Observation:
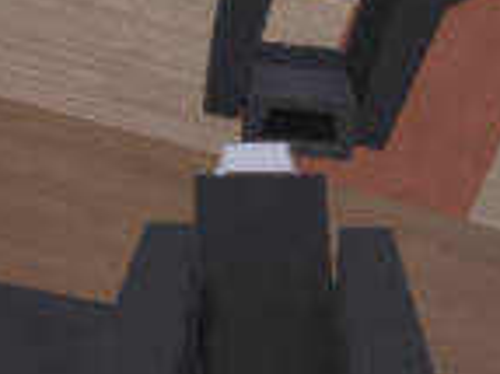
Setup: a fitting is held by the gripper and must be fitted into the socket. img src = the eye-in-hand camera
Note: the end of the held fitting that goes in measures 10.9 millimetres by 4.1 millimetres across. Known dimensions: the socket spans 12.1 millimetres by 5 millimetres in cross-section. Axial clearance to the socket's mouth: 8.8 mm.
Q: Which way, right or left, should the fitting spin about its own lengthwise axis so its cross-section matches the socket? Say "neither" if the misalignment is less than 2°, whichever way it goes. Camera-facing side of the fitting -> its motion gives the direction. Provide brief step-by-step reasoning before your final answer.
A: Across its tip, its midline runs from (220, 156) to (292, 155)
Matched to the socket, that would run from (220, 153) to (292, 159)
So it's rolled about 6° left
Final answer: right
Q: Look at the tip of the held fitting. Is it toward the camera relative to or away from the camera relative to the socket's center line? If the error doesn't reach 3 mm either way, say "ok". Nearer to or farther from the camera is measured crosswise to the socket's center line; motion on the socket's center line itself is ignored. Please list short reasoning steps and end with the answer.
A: Tip at (256, 156), socket at (299, 128)
Gap along the axis ≈ 8.8 mm
Pushed straight in, it lands at (255, 127)
Its miss has a component of 3.6 px toward the camera
Scale that way ≈ 6.13 px/mm
Offset = 3.6 / 6.13 = 0.6 mm
Final answer: ok
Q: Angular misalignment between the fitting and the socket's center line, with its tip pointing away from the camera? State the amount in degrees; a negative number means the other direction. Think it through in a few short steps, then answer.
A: If it were straight, the fitting would be seen about 28° from end-on
It's seen about 32° from end-on
Its back end leans 32 - 28 = 4° away from the camera, so its tip points toward the camera
Final answer: -4
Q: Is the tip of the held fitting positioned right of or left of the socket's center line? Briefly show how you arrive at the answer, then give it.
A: Tip at (256, 156), socket at (299, 128)
Gap along the axis ≈ 8.8 mm
Pushed straight in, it lands at (255, 127)
Its miss has a component of 43.7 px left
Scale that way ≈ 6.69 px/mm
Offset = 43.7 / 6.69 = 6.5 mm
Final answer: left
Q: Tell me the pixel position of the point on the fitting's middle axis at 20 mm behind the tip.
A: (262, 248)
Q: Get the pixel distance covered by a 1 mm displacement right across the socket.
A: 6.7
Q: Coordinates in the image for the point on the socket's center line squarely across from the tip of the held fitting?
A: (303, 156)
